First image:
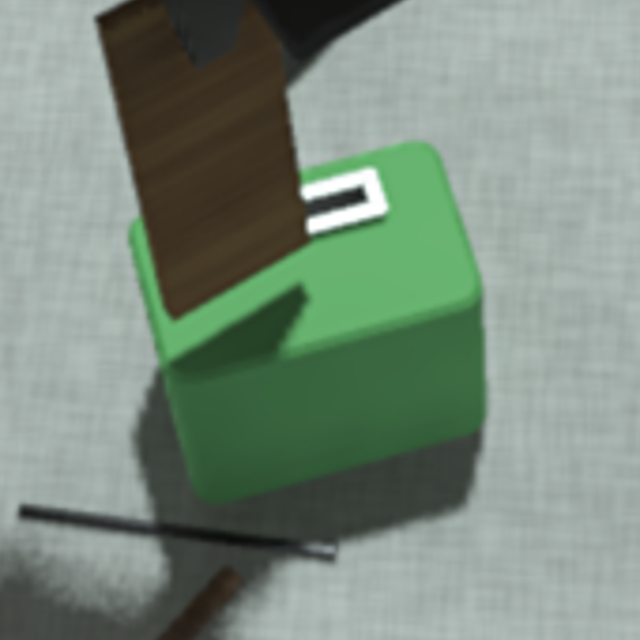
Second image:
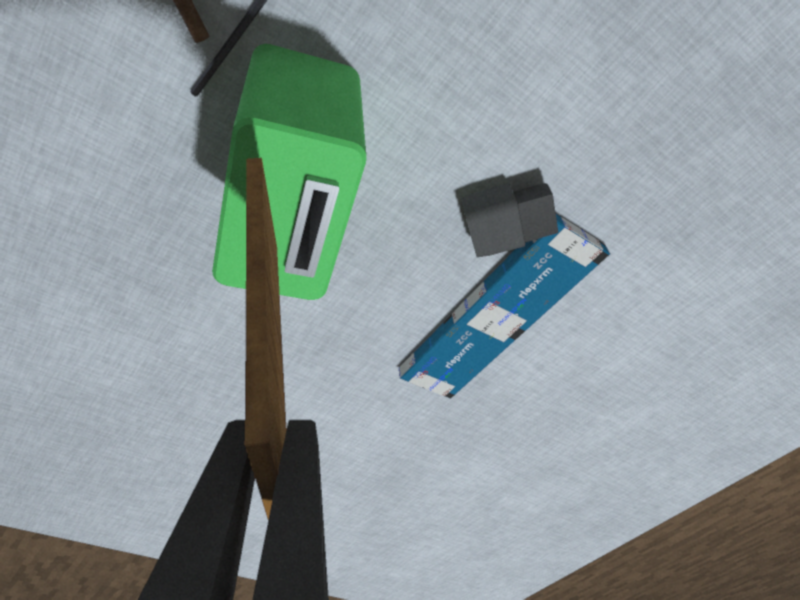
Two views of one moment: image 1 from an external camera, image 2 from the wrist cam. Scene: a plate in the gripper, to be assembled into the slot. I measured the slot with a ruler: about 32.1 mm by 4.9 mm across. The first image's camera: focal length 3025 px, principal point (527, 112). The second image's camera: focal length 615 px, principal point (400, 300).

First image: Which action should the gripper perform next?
Swing the plate's rear end 6 degrees toward the viewer, pivoting on its tip. Turn it 17 degrees clockwise, as seen from its rear end. Move the plate 12 mm to the right and 18 mm away from the viewer. Then guide it straight in.
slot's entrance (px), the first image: (290, 213)
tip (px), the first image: (237, 276)
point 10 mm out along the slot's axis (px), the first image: (286, 189)
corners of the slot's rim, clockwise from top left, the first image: (210, 224), (364, 182), (370, 203), (216, 244)
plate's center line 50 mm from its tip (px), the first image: (208, 125)
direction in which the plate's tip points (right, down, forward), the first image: [0.03, 0.59, 0.81]
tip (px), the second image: (262, 205)
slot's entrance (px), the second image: (310, 232)
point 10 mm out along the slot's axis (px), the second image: (309, 250)
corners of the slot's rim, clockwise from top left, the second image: (313, 189), (329, 192), (307, 270), (293, 267)
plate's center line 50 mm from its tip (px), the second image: (266, 328)
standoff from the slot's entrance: 12 mm
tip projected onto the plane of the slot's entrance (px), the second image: (266, 184)
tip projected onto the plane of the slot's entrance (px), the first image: (242, 303)
